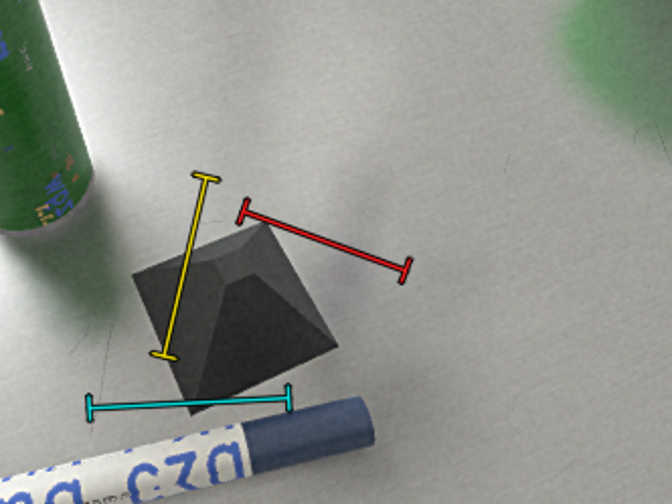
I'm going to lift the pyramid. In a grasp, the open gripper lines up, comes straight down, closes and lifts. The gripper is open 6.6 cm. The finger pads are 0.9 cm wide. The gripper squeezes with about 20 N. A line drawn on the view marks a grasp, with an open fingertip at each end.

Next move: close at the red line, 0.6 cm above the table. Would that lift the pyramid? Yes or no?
No
